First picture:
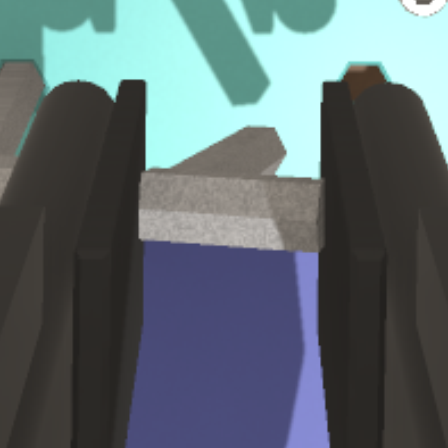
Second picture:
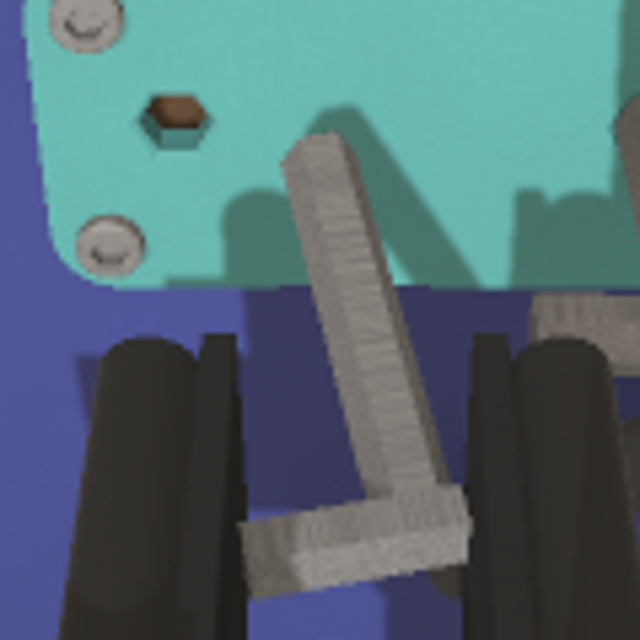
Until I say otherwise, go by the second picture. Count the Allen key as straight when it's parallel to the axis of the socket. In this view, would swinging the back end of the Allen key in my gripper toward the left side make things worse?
No
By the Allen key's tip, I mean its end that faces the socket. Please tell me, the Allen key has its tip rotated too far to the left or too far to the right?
Too far to the left.
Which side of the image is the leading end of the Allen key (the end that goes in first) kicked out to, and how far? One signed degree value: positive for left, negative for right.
14°
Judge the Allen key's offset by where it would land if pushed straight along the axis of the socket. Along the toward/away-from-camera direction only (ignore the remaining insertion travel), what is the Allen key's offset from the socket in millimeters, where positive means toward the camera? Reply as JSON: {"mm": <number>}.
{"mm": 5.0}
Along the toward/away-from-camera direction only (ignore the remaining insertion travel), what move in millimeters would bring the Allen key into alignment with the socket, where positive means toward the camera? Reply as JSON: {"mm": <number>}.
{"mm": -5.0}
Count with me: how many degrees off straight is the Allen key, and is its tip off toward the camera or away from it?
13 degrees, toward the camera.
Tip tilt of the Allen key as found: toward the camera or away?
As found, the tip is tilted 13° toward the camera.
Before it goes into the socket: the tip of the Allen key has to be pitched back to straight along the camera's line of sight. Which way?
Away from the lens
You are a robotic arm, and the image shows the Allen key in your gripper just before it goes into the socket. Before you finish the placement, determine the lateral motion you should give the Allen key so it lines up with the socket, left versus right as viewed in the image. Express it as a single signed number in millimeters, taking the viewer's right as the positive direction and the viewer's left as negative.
-12.1 mm
